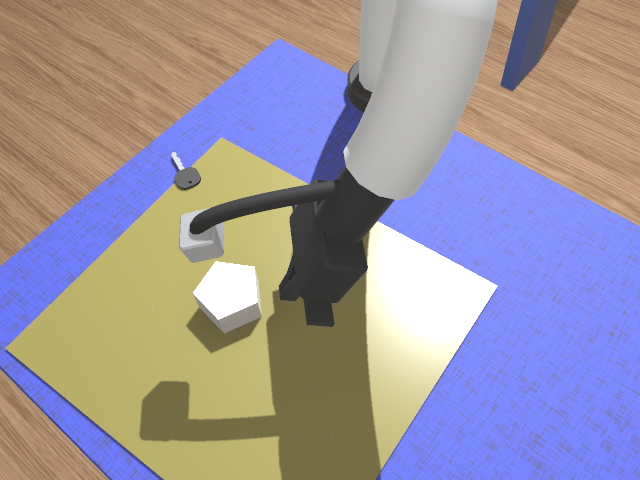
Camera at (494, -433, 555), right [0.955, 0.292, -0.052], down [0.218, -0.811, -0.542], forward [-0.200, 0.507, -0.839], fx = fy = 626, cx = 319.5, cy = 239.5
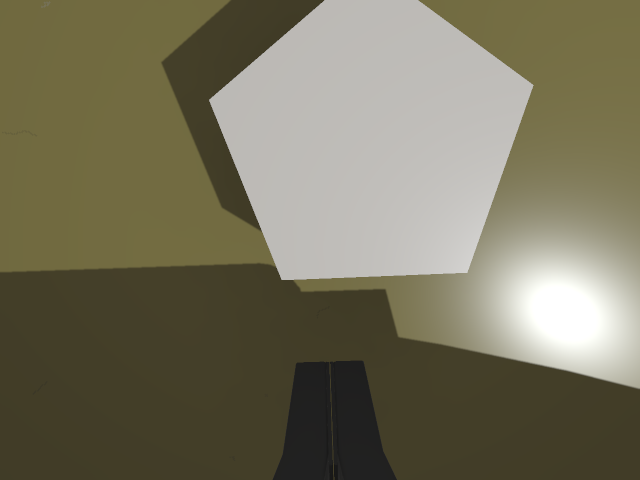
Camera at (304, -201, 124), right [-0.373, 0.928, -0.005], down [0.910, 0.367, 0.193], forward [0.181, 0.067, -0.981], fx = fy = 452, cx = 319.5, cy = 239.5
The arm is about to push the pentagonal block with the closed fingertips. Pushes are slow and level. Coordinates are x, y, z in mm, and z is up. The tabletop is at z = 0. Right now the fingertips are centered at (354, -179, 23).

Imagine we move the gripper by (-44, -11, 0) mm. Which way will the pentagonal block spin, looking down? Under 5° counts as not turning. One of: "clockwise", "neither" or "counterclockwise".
neither
